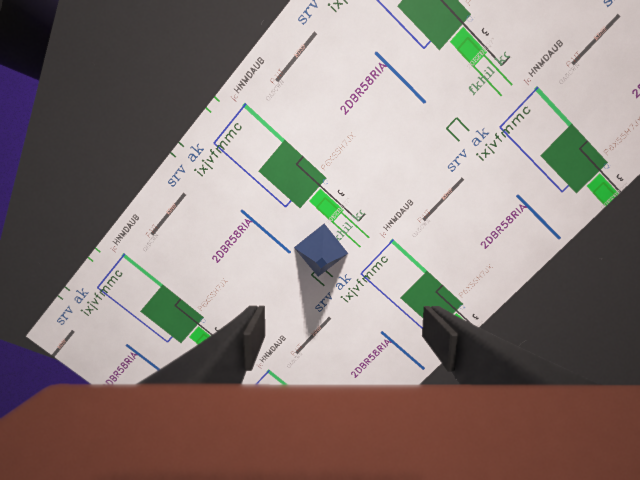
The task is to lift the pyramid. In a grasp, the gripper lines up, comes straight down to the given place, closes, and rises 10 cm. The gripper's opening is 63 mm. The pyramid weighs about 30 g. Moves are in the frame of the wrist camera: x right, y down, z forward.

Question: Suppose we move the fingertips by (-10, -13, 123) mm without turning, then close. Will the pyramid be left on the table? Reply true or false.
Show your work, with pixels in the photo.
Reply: Open fingertips: (282, 263) and (356, 263)
Their height above the table: 46 mm
Way in: clear.
The fingers overlap it by 8 mm from their tips.
Width at the pads: 15 mm
Once gripped, the pads press on it about 25° from head-on.
Weight: about 30 g
Center of mass: (321, 253), 1 mm horizontally from the middle of where it's gripped
The pads can hold that.
Answer: false
